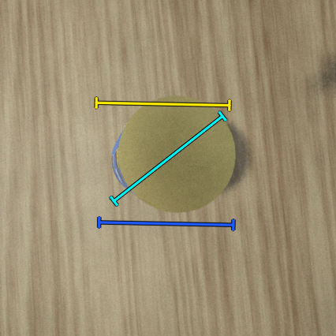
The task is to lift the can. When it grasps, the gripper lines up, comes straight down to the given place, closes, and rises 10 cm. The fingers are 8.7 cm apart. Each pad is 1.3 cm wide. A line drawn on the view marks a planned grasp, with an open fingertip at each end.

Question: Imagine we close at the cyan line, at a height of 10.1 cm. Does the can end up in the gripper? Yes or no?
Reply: Yes
